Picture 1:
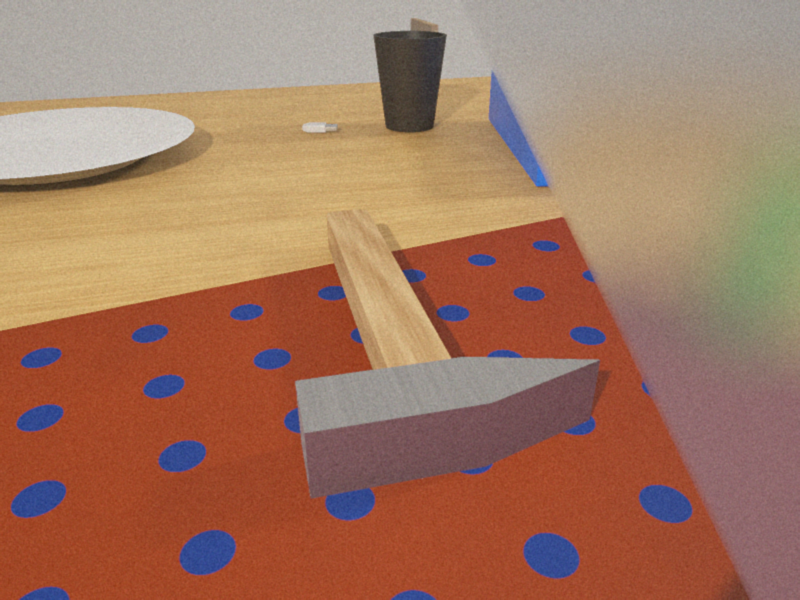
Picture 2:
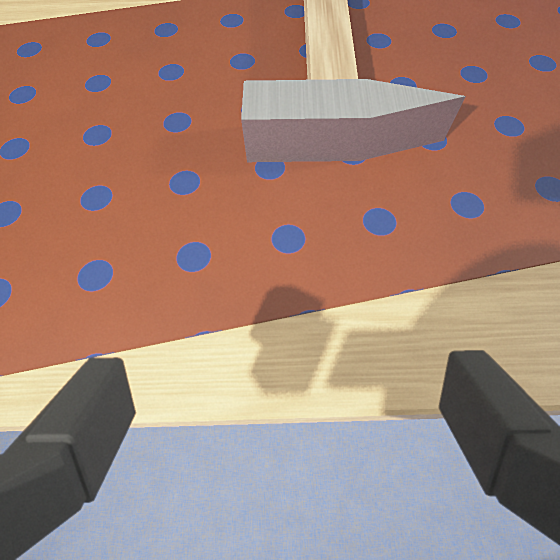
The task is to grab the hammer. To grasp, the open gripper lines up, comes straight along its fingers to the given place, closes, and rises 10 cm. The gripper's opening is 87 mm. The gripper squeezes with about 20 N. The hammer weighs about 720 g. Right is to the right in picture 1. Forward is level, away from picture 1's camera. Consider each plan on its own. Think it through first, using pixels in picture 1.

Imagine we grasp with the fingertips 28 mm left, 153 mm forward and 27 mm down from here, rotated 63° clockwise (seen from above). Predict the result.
Open fingertips: [316, 337] and [474, 445]
Their height above the table: 31 mm
Way in: clear.
The fingers overlap it by 9 mm from their tips.
They meet a corner or a slope.
That's too steep for friction to hold.
Answer: It slips out of the fingers as they lift.

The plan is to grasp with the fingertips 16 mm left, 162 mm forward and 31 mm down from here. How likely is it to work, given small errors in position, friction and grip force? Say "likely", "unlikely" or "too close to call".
Open fingertips: [302, 398] and [521, 362]
Their height above the table: 27 mm
Way in: a finger hits the hammer at [305, 426].
Answer: unlikely
